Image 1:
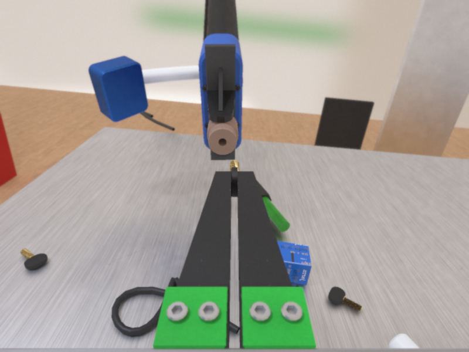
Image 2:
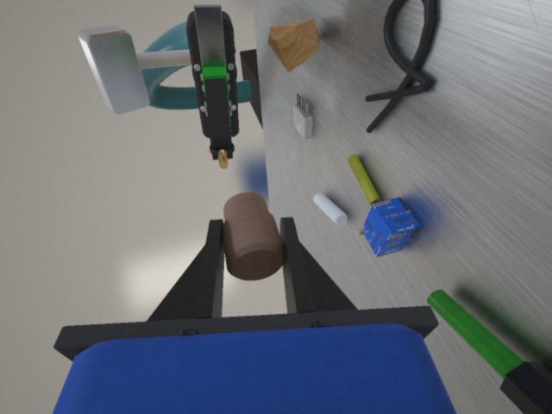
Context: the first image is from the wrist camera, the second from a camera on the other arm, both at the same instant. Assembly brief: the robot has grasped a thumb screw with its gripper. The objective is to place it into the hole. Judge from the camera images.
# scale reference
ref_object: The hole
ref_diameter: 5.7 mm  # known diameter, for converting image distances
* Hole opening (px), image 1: (222, 142)
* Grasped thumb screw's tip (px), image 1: (234, 163)
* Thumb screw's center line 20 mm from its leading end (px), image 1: (234, 184)
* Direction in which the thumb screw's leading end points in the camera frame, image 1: [0.00, -0.53, 0.85]
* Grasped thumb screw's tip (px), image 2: (223, 165)
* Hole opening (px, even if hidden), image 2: (245, 208)
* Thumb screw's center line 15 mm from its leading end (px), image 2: (222, 151)
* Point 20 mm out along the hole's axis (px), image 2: (239, 180)
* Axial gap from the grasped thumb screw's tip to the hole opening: 44.1 mm
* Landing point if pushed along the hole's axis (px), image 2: (232, 220)
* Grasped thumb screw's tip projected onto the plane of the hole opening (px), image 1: (232, 133)

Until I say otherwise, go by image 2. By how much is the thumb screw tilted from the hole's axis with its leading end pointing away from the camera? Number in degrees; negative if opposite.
1.4

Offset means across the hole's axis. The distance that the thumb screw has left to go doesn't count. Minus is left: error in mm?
-6.9 mm

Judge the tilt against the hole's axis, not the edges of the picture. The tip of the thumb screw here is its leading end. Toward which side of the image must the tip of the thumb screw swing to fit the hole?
Right

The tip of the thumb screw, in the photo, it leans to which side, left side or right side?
left

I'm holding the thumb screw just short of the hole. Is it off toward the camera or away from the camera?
It's off away from the camera.

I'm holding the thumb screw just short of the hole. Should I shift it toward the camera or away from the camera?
I should shift it toward the camera.

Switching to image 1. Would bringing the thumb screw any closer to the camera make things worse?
Yes

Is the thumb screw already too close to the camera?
Yes
